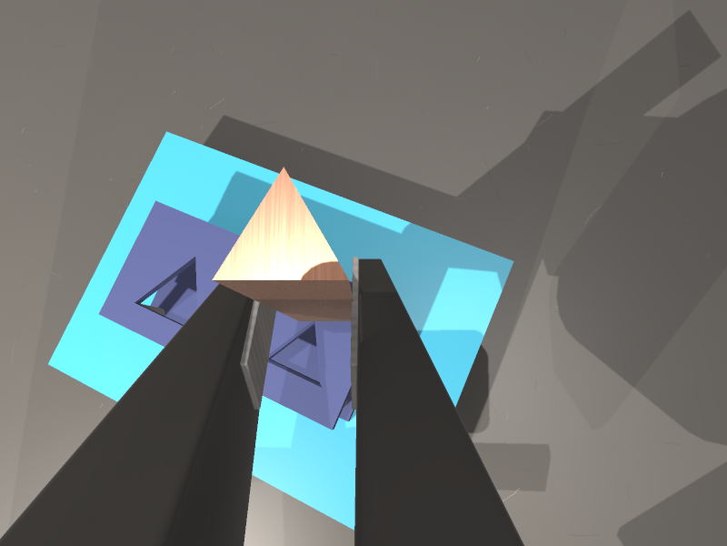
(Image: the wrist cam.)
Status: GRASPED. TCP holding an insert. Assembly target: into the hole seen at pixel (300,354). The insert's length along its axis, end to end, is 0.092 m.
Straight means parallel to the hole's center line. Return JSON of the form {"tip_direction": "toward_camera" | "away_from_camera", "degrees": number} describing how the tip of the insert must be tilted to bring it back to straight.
{"tip_direction": "toward_camera", "degrees": 10}

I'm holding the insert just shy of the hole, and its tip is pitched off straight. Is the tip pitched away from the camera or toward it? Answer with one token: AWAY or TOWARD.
AWAY

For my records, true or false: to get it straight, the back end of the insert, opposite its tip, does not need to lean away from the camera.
False

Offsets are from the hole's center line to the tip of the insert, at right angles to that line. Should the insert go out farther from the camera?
Yes

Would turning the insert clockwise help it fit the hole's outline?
Yes.

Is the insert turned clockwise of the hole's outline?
No.

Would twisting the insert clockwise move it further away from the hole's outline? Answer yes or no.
No

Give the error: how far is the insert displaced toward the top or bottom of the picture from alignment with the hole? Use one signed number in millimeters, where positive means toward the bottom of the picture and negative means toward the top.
-18.3 mm

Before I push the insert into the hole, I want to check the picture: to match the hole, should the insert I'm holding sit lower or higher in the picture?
lower

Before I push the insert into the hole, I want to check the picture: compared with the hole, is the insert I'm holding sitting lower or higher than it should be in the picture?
higher
